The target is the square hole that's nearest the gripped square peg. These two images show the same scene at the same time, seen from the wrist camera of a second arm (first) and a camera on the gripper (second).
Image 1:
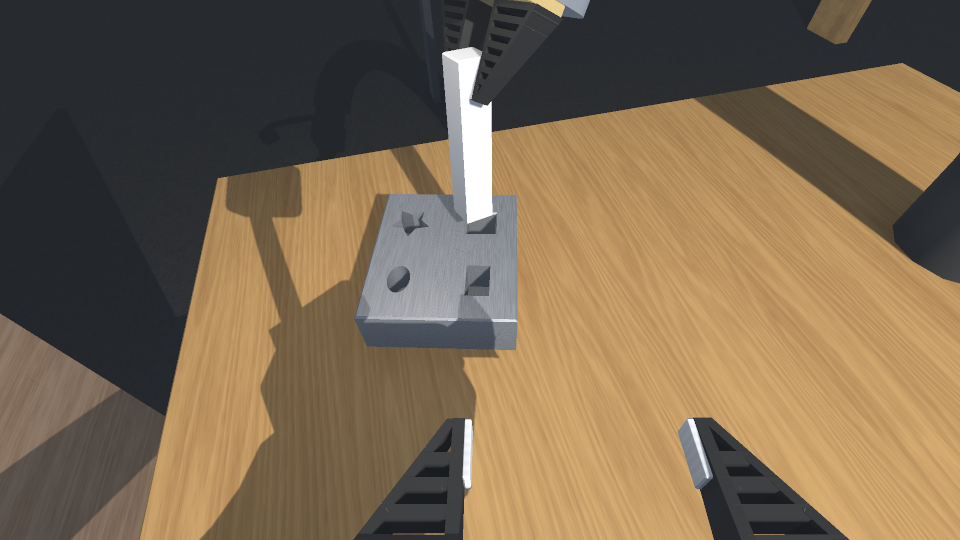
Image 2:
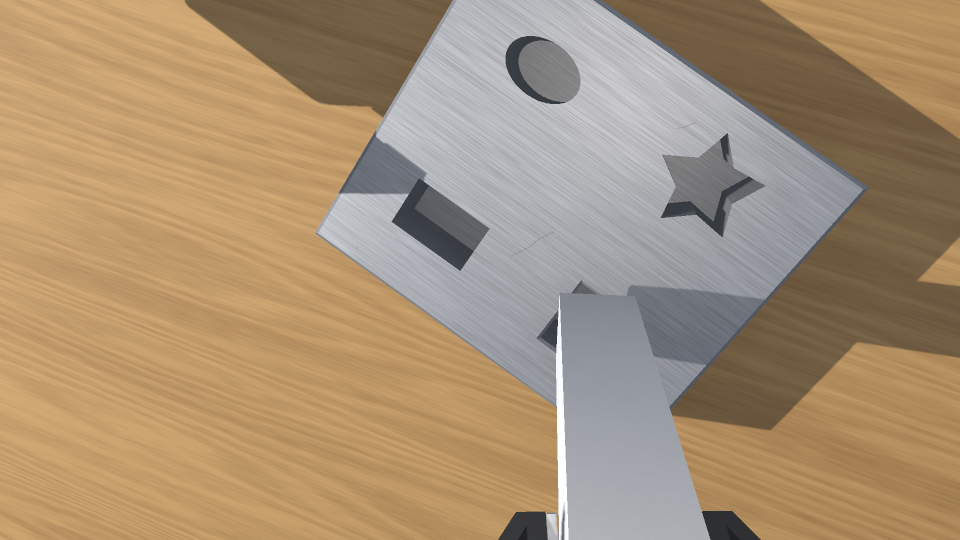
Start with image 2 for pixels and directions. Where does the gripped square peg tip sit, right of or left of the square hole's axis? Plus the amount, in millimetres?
Right, 1.0 mm
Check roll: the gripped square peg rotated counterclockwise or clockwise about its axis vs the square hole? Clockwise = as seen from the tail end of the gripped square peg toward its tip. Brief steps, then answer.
Across its tip, its midline runs from (561, 325) to (627, 328)
Matched to the square hole, that would run from (567, 309) to (621, 344)
So it's rolled about 32° counterclockwise
=> Counterclockwise
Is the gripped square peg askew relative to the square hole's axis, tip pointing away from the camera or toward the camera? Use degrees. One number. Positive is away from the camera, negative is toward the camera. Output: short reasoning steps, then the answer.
Tip at (594, 327)
50 mm back along its center line: (608, 425)
If it were straight, that would be at (581, 406)
The difference has a component of 14.2 px away from the camera
At about 4.45 px/mm, that's 14.2 / 4.45 = 3.2 mm
Its tail end leans asin(3.2 / 50) = 4° that way, so its tip points toward the camera
=> -4
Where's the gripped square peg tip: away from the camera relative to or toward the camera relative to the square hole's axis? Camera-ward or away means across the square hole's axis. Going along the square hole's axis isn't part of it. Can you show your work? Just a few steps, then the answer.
Image 2: tip at (594, 327), square hole at (589, 332)
Image 1: tip at (473, 213), square hole at (481, 223)
Let g be the gap along the axis, d the offset away from image 2's camera, and s the offset to the right in image 2
s ≈ 1.0 mm
In image 2 it looks -1.7 mm out along the axis: 0.34 g + 0.94 d - 0.01 s = -1.7
In image 1 it looks 6.9 mm out along the axis: 0.72 g + 0.27 d + 0.64 s = 6.9
Solving: g = 10.8 mm, d = -5.7 mm
=> Toward
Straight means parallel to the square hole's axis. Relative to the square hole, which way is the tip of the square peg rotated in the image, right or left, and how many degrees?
Left, 7 degrees
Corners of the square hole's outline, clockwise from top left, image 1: (468, 213), (496, 213), (495, 233), (466, 232)
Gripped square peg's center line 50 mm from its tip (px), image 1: (470, 147)
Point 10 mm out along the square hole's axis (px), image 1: (481, 212)
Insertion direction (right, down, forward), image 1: [0.02, 0.63, 0.77]
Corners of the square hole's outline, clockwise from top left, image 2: (581, 284), (641, 326), (597, 379), (540, 338)
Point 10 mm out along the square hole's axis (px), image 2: (587, 344)
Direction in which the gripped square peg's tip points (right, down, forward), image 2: [0.10, -0.33, 0.94]
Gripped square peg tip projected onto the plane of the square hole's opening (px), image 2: (596, 314)
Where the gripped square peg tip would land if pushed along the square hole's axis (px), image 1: (473, 224)
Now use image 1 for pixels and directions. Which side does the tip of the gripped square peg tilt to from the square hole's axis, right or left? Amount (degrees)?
Left, 1°
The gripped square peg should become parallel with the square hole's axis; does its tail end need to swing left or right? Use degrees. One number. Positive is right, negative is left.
-1
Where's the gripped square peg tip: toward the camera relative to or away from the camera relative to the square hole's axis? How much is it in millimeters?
Toward, 1.2 mm
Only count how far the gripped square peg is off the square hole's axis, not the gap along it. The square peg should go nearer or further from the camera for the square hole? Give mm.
Further, 1.2 mm.
